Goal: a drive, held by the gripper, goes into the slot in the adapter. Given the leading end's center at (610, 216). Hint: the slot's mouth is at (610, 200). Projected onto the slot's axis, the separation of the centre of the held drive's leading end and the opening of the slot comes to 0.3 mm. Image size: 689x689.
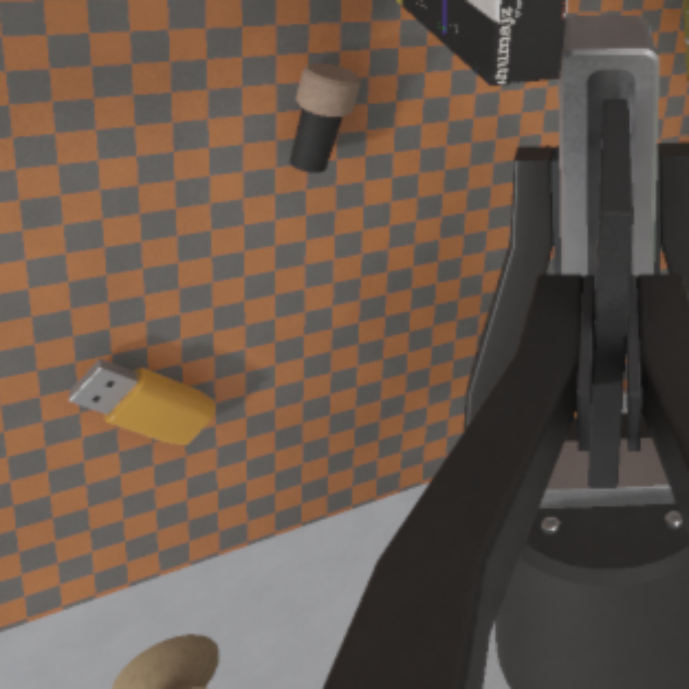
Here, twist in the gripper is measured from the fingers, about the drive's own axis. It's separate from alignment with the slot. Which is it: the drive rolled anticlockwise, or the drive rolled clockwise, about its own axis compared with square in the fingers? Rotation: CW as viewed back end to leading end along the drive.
Clockwise

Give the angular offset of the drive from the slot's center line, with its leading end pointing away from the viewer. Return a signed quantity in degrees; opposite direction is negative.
0

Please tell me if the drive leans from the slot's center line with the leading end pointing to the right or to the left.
Right

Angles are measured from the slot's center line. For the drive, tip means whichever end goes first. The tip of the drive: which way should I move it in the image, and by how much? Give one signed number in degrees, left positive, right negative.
2°

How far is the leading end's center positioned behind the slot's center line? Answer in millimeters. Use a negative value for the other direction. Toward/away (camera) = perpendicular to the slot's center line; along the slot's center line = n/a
4

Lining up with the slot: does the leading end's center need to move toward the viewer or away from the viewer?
Toward

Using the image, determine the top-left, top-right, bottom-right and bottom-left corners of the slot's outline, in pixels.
(586, 69), (635, 69), (631, 316), (587, 317)

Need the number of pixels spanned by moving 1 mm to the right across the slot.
4.0

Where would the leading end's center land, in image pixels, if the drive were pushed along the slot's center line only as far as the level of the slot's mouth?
(610, 215)

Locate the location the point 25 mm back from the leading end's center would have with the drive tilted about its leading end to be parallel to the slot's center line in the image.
(614, 273)
